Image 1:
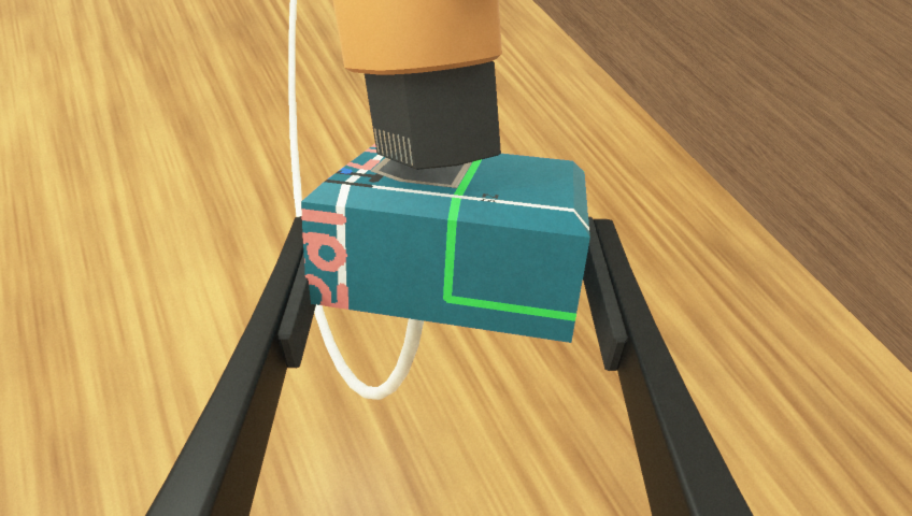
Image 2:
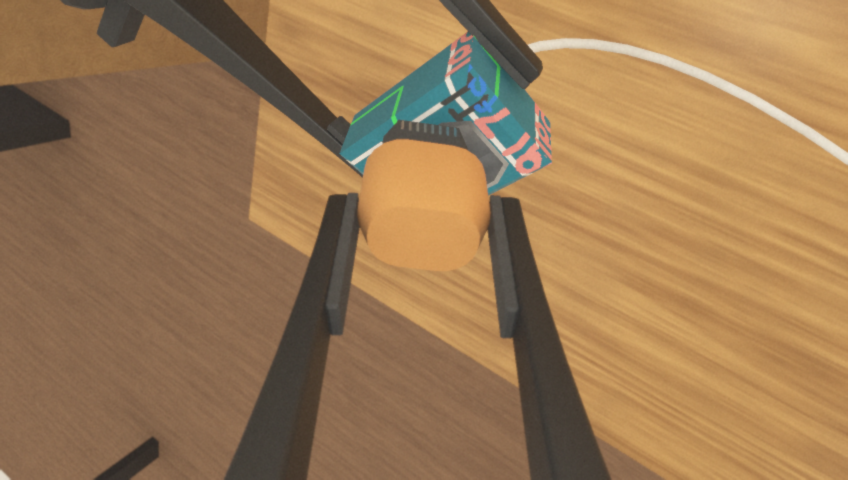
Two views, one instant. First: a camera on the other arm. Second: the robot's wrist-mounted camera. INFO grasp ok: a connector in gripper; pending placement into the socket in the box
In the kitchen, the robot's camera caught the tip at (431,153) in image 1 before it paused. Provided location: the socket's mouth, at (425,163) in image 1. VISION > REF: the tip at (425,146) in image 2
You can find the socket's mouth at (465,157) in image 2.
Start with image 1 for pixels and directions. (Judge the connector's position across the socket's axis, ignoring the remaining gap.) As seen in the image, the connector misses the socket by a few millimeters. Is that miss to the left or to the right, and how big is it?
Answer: To the right, 0.8 mm

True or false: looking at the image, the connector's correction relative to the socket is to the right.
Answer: False

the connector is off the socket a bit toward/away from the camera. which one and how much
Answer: toward, 10.3 mm

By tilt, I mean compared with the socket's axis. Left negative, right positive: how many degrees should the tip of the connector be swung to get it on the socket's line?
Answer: -9°

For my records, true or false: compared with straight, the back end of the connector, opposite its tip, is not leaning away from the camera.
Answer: False

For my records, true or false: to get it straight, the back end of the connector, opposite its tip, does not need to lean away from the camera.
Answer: True

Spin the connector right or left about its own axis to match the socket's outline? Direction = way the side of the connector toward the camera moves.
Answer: left

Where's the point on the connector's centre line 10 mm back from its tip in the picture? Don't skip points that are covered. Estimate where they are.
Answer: (422,80)

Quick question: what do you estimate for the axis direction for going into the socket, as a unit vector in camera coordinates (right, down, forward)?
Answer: [-0.06, 0.90, 0.42]

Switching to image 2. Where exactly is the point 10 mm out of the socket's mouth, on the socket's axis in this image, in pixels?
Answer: (461,186)

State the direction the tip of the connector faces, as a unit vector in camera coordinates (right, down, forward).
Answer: [0.01, -0.66, 0.75]

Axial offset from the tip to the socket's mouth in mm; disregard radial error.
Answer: 4.4 mm

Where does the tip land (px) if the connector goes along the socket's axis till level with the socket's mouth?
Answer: (427,133)

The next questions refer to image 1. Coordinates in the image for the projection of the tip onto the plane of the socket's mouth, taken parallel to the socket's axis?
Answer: (430,184)

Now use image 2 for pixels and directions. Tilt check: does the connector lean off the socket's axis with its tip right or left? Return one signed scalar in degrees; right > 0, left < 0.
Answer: -6

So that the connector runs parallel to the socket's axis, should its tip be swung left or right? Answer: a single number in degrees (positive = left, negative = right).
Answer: -6

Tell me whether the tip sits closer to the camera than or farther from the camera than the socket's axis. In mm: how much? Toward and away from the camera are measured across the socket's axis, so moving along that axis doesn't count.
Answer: 4.6 mm closer
